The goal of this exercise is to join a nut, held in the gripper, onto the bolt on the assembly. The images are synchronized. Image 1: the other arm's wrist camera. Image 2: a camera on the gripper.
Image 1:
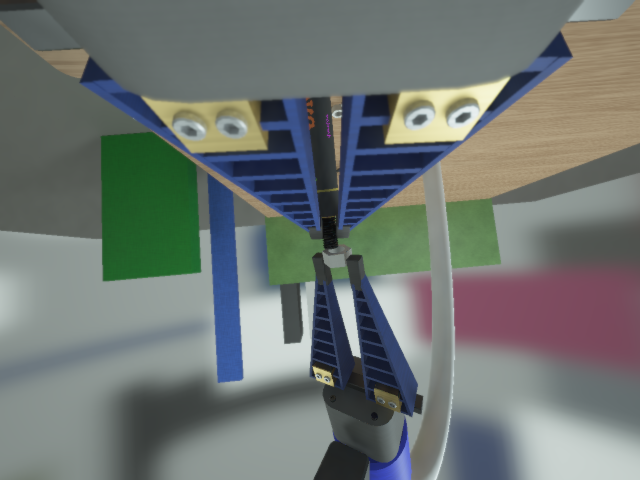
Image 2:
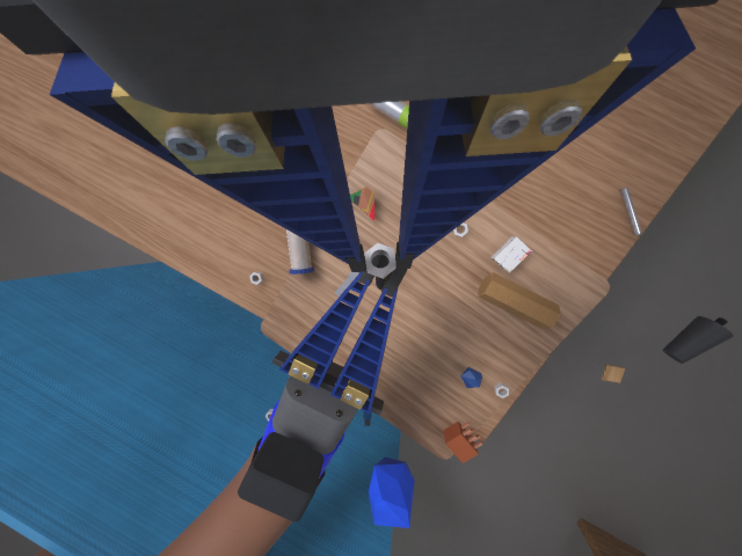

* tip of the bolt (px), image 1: [331, 247]
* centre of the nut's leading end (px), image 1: [336, 249]
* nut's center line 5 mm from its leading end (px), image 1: [337, 256]
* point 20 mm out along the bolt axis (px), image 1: [333, 275]
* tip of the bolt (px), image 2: [387, 261]
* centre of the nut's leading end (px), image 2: [380, 263]
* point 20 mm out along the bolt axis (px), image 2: [389, 254]
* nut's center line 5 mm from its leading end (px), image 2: [380, 260]
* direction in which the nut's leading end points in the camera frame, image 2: [0.01, 0.22, 0.97]
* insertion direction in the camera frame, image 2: [-0.01, 0.13, 0.99]
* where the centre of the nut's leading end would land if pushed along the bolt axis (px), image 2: [380, 263]
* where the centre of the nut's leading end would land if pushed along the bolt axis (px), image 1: [336, 247]
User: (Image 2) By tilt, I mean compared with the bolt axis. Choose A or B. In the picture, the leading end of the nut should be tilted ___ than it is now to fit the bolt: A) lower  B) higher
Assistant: B
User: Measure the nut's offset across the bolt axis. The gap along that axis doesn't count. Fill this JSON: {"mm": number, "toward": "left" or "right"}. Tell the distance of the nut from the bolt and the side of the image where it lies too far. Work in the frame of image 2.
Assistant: {"mm": 4, "toward": "left"}
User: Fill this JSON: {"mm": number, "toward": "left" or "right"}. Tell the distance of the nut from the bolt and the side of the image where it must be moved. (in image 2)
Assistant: {"mm": 4, "toward": "right"}
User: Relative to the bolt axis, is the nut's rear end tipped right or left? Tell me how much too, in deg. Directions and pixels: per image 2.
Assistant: 1 degree left
